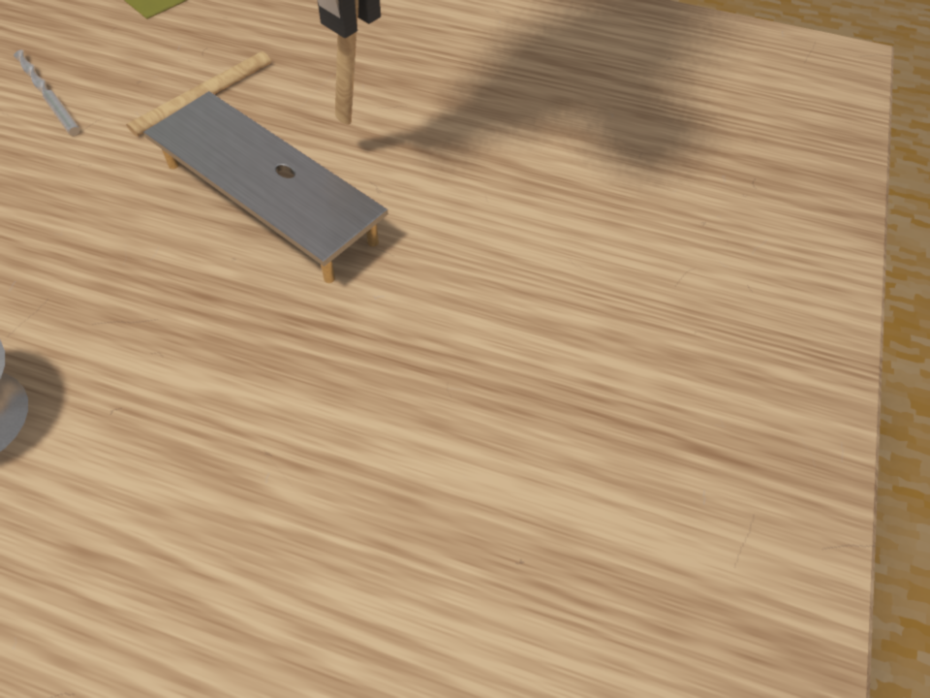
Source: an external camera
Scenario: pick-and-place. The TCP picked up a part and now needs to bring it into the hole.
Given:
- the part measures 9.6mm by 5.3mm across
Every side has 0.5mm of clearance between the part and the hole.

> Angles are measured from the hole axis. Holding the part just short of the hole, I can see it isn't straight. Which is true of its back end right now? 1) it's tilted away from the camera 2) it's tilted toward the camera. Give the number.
2
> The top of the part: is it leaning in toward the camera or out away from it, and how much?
In toward the camera, 8 degrees
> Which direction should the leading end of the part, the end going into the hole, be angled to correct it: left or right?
right
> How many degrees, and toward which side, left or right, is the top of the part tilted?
7 degrees, right
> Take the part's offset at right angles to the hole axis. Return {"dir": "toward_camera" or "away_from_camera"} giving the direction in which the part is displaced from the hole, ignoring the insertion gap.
{"dir": "away_from_camera"}
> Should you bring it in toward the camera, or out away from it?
In toward the camera
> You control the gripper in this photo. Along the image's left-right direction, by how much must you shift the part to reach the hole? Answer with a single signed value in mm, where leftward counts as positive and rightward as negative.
+29.7 mm
